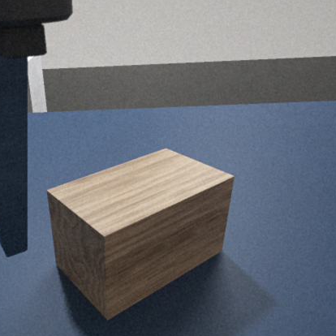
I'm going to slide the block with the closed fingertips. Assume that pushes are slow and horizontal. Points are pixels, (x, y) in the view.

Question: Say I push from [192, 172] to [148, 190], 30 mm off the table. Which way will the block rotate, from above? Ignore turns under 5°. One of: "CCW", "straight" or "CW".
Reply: CCW

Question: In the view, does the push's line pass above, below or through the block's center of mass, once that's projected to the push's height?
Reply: Above it

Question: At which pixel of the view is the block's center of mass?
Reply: [140, 222]

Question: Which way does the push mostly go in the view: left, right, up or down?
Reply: left
